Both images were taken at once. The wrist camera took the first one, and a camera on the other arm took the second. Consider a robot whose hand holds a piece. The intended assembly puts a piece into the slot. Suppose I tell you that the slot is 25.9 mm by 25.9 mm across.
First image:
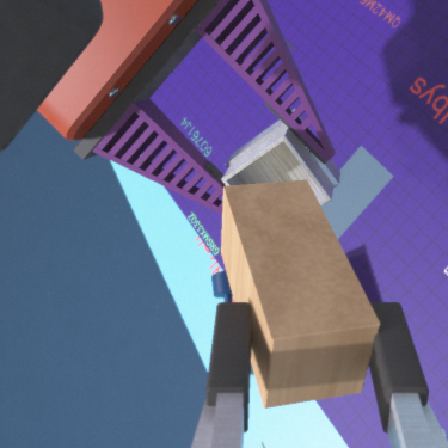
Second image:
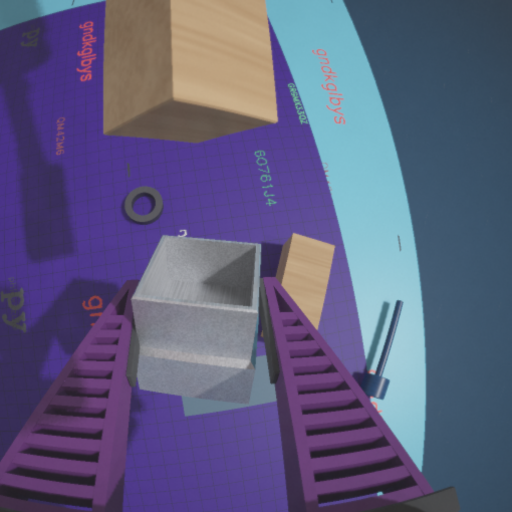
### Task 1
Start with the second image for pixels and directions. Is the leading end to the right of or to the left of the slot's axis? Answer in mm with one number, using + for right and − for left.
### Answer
-3.3

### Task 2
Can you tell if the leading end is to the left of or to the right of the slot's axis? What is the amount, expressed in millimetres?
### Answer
Left, 3.3 mm

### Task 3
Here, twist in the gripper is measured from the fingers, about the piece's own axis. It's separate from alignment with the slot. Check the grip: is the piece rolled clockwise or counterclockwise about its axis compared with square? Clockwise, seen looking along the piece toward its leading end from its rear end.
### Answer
Clockwise

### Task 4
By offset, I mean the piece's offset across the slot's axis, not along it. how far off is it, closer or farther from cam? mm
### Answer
closer, 2.4 mm

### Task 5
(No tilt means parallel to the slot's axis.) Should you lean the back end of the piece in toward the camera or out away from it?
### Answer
toward

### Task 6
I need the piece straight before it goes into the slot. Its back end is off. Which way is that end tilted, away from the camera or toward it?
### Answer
Away from the camera.

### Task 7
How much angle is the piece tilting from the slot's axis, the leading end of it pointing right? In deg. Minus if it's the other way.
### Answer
2

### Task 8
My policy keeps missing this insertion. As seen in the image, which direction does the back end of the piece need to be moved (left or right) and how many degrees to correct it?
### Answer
Right, 2 degrees
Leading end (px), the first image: x=262, y=216
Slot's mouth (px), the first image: x=276, y=189
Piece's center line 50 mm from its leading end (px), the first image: x=310, y=342
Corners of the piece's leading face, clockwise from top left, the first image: x=223, y=185, x=307, y=179, x=298, y=243, x=220, y=251
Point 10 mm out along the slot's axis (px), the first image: x=272, y=199
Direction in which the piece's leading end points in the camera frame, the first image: [-0.24, -0.61, 0.75]
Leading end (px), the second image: x=188, y=126
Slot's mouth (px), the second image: x=203, y=267
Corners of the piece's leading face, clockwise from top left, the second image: x=103, y=135, x=173, y=99, x=277, y=123, x=197, y=143
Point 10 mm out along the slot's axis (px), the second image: x=203, y=232
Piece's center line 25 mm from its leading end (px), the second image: x=183, y=20
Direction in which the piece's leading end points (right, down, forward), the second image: [0.04, 0.99, 0.16]
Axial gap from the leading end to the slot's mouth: 35.8 mm
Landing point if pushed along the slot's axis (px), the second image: x=189, y=273
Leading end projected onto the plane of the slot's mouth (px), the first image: x=277, y=179

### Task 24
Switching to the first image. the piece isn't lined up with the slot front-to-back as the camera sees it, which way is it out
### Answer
forward, toward the camera

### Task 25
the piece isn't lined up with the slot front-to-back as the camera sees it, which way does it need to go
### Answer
back, away from the camera
